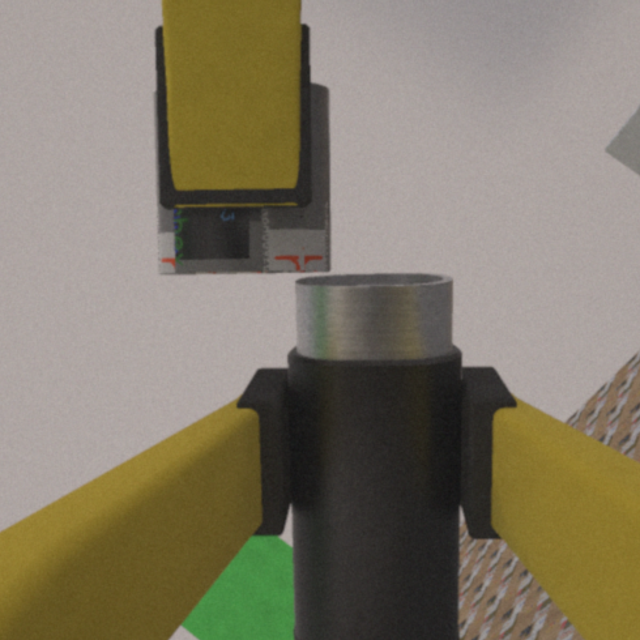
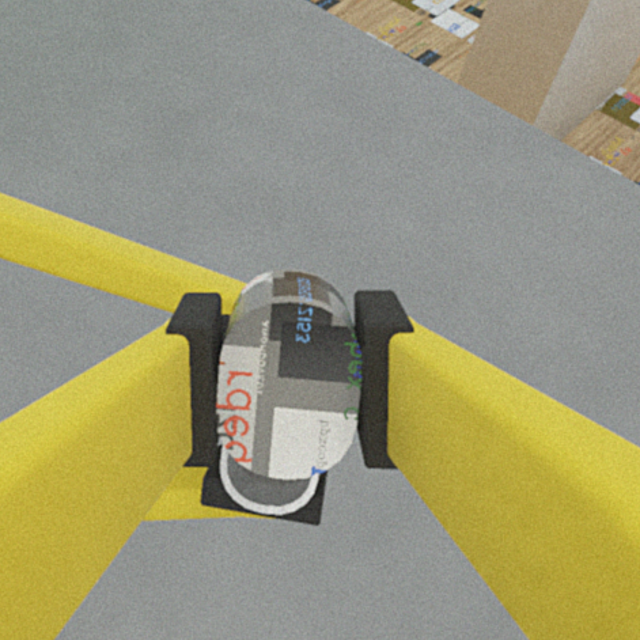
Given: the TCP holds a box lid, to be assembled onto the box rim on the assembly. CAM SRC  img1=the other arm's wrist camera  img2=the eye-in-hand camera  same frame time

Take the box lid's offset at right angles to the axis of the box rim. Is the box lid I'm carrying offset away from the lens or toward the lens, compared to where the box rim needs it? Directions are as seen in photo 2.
It's offset toward the lens.

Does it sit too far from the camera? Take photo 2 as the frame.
No.

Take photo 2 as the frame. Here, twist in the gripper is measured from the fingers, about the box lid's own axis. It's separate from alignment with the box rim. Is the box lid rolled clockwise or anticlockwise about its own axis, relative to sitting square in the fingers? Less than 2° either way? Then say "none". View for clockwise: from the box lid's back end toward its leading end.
clockwise

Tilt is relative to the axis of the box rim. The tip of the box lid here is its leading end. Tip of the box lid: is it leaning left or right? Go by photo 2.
Left.

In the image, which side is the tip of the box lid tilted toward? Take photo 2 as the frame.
Left

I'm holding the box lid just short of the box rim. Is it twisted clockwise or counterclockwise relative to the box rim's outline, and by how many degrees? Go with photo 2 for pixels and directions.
Counterclockwise, 2 degrees.

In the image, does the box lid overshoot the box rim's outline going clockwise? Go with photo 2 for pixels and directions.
No.
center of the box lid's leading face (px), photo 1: (245, 273)
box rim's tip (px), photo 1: (373, 279)
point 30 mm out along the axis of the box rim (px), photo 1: (372, 63)
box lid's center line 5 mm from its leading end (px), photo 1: (244, 239)
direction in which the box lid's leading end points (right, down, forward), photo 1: [0.02, 0.99, 0.11]
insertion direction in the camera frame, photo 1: [0.03, 0.98, 0.21]
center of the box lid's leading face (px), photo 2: (287, 346)
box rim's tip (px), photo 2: (271, 451)
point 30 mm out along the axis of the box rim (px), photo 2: (246, 522)
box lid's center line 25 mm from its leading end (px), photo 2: (288, 390)
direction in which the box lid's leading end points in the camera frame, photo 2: [0.13, -0.23, 0.96]
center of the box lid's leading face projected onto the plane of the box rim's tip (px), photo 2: (288, 344)
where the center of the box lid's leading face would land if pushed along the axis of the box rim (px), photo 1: (245, 281)
